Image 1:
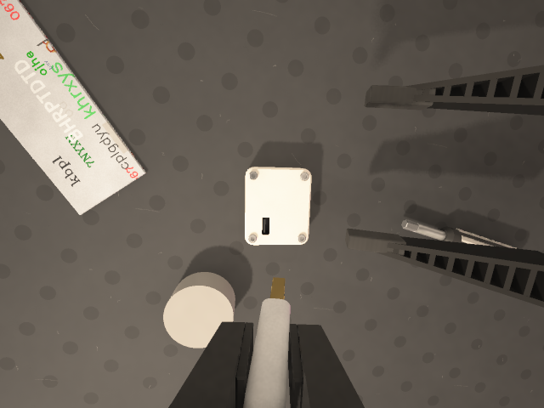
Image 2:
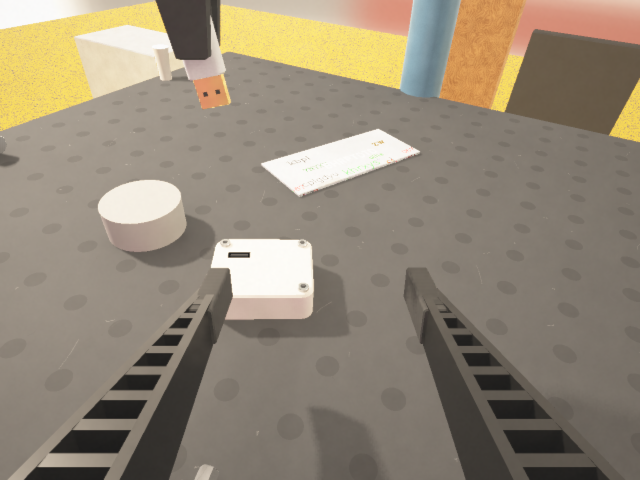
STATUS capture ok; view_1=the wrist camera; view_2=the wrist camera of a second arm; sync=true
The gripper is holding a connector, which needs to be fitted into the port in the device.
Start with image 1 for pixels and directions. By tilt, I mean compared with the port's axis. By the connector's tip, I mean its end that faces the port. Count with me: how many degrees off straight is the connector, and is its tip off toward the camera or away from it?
10.0 degrees, toward the camera.
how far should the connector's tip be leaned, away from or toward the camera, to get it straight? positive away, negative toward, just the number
+10.0°
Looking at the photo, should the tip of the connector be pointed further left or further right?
It should be pointed further left.
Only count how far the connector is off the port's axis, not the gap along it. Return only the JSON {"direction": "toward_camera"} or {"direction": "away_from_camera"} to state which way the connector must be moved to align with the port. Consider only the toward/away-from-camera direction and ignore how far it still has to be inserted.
{"direction": "toward_camera"}
